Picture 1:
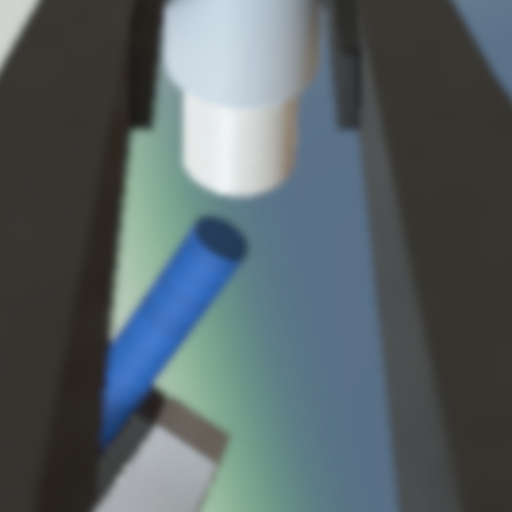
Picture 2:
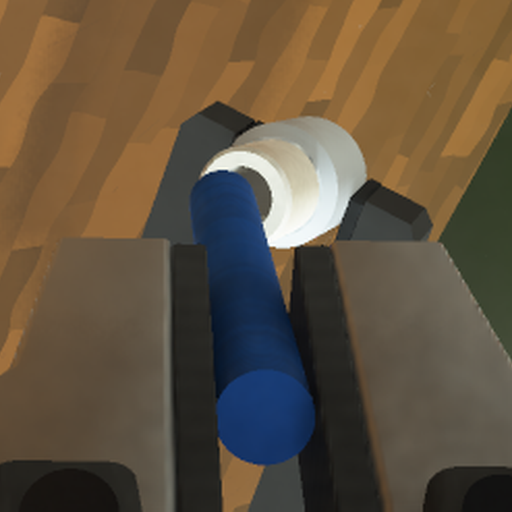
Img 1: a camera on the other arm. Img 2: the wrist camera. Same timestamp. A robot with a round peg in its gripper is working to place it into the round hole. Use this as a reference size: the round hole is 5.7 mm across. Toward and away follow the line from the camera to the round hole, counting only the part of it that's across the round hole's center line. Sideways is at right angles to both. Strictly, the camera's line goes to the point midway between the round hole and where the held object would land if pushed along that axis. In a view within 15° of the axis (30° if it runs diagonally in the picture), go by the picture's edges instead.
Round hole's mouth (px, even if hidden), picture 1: (239, 160)
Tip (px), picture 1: (221, 238)
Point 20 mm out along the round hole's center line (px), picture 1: (234, 327)
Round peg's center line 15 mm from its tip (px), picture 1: (144, 345)
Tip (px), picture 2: (222, 201)
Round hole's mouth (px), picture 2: (242, 197)
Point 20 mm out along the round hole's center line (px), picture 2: (155, 229)
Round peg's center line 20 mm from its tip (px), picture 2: (243, 310)
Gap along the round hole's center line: 11 mm
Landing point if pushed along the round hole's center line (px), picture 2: (262, 187)
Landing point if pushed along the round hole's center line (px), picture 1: (223, 147)
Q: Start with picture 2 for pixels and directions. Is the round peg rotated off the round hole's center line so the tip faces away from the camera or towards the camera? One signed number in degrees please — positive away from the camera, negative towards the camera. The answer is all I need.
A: 18.2
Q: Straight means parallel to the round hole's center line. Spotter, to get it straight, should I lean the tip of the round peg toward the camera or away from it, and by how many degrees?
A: Toward the camera, 18.2°
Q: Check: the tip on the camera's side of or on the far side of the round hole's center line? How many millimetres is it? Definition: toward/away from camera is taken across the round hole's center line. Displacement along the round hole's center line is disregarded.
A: 2 mm to the camera's side
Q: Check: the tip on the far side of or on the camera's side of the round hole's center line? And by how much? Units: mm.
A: 2 mm to the camera's side
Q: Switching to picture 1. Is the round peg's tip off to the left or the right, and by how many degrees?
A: The right, 26.8°
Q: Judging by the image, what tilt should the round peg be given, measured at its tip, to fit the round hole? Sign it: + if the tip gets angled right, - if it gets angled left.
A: -26.8°
